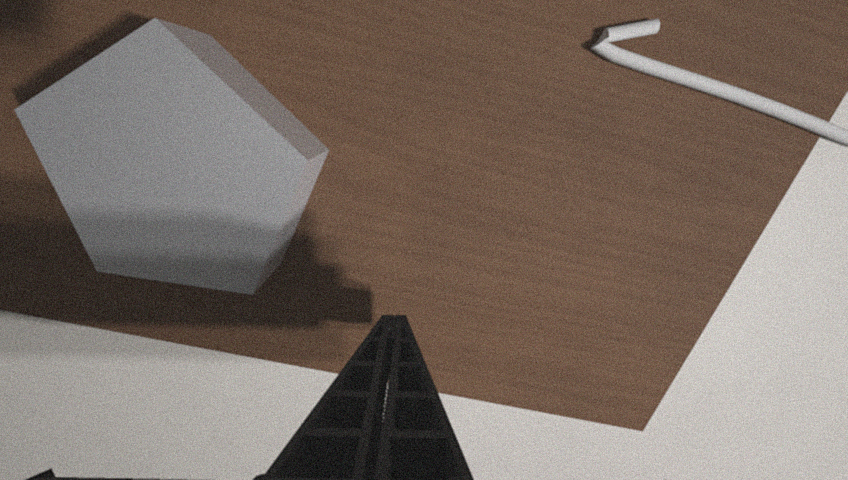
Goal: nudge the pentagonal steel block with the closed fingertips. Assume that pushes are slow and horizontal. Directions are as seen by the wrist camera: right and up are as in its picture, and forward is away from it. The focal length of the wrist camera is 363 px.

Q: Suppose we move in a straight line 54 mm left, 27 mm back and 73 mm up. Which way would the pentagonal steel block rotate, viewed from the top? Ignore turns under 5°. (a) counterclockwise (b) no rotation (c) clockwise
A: a

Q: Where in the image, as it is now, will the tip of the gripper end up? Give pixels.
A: (210, 120)
